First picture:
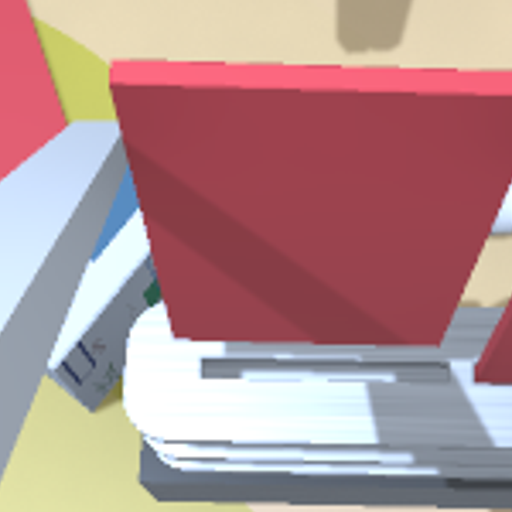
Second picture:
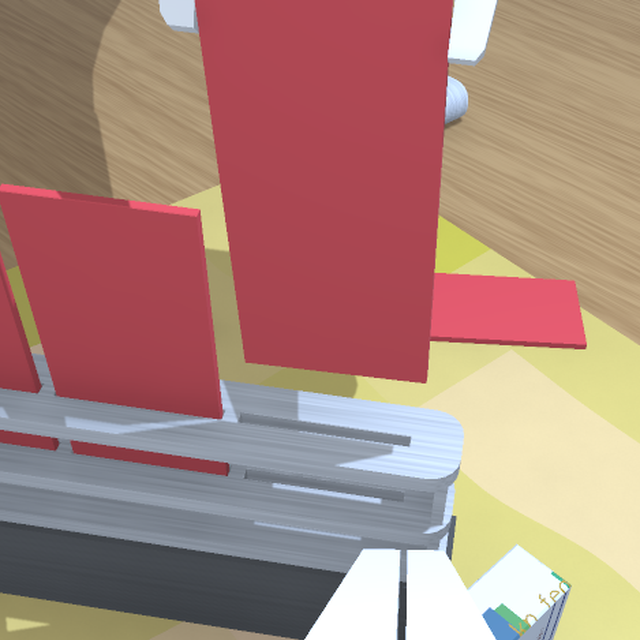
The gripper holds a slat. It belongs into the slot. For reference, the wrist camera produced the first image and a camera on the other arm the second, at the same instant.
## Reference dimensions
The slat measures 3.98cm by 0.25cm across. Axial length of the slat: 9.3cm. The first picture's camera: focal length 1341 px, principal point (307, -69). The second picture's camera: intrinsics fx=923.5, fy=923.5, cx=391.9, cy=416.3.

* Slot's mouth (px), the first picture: (324, 369)
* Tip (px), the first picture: (306, 335)
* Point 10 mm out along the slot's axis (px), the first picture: (324, 357)
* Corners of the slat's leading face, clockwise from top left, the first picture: (174, 323), (438, 330), (439, 347), (173, 340)
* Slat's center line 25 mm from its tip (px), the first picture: (310, 288)
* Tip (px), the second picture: (336, 369)
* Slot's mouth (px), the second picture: (324, 428)
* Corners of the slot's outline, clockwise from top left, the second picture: (241, 412), (410, 436), (408, 446), (238, 421)
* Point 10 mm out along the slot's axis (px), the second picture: (324, 398)
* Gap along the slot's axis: 20.6 mm
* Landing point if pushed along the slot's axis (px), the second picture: (335, 433)
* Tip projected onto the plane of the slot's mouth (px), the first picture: (307, 362)
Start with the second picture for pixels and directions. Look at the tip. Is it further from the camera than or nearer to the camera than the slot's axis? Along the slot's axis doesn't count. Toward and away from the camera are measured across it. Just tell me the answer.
Nearer
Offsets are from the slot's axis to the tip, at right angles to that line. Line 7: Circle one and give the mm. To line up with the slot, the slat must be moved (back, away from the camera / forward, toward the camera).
Back, away from the camera, 1.6 mm
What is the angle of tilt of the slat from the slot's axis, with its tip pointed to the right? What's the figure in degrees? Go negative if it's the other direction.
2
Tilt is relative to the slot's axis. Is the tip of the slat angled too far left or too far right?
Too far right
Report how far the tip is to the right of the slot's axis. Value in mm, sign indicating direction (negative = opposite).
2.5
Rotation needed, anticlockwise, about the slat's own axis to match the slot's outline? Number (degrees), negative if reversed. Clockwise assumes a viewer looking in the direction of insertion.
0
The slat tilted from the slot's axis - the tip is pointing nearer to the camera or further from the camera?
Further
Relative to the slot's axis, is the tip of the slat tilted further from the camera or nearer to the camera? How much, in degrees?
2 degrees further
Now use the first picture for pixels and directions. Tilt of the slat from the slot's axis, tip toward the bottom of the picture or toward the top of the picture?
Down
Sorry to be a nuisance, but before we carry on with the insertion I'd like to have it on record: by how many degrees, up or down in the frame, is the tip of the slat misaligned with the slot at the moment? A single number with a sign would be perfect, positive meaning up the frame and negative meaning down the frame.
-2°
